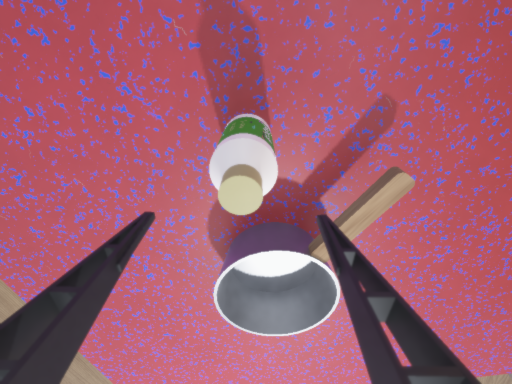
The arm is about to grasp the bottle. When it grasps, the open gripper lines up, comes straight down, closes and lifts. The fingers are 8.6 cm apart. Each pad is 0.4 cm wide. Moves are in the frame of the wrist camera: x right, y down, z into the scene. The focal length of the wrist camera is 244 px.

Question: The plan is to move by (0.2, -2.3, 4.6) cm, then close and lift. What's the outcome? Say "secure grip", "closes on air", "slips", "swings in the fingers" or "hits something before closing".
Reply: secure grip
